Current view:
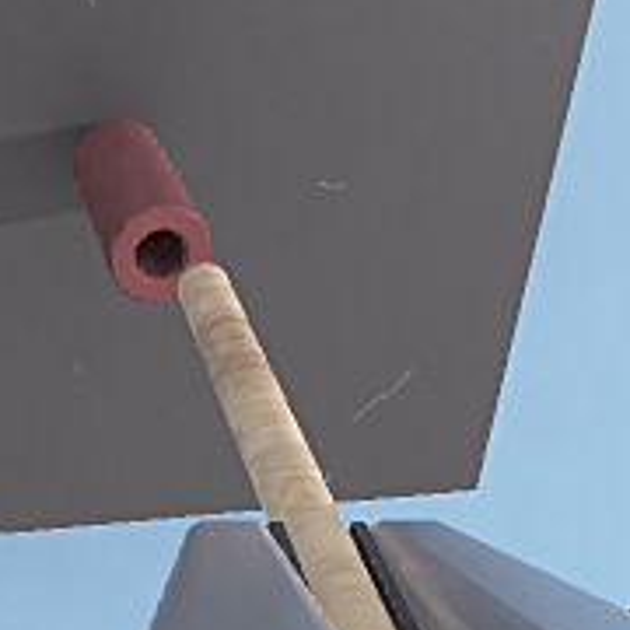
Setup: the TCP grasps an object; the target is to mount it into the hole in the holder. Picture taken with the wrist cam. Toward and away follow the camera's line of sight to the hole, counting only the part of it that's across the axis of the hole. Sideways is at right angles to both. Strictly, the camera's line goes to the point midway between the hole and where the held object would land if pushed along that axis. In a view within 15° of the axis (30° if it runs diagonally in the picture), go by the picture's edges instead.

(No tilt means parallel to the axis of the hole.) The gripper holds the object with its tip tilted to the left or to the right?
The tip is tilted to the right.
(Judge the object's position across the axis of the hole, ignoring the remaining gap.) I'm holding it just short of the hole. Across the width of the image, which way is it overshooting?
To the right.
